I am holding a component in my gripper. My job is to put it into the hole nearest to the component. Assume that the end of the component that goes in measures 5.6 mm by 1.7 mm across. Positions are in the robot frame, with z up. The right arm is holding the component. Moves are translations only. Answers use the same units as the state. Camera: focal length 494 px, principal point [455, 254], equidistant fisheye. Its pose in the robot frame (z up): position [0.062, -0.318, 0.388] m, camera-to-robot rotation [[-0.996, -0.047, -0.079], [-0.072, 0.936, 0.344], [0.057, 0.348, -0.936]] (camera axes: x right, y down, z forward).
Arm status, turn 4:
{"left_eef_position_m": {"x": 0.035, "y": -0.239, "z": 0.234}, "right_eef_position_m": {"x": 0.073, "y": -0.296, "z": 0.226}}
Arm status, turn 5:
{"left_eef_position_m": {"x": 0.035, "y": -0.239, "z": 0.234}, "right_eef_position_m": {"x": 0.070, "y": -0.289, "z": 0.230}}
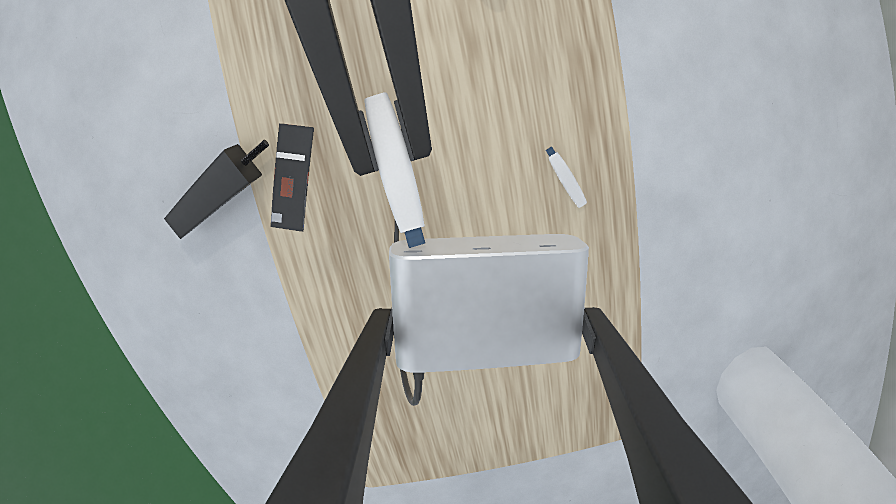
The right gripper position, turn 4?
{"x": 0.073, "y": -0.296, "z": 0.226}

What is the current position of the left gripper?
{"x": 0.035, "y": -0.239, "z": 0.234}
